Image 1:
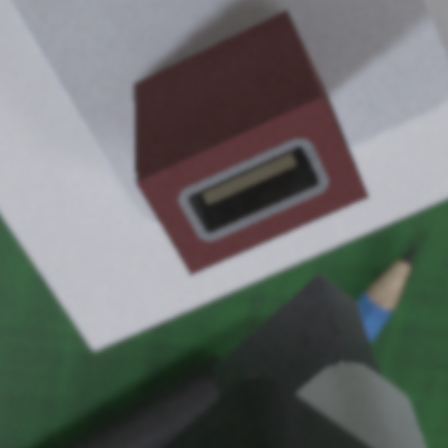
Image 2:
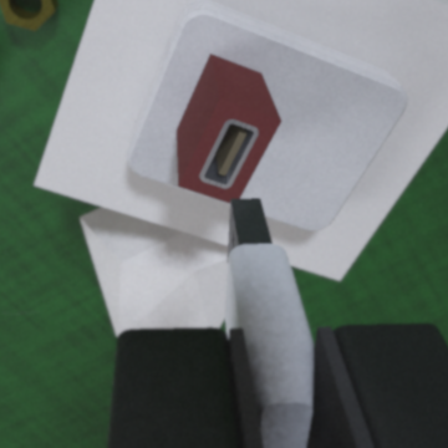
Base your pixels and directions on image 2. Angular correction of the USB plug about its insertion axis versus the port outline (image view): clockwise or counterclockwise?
clockwise

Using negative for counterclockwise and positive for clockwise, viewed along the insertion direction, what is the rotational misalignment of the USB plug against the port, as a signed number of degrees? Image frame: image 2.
-22°
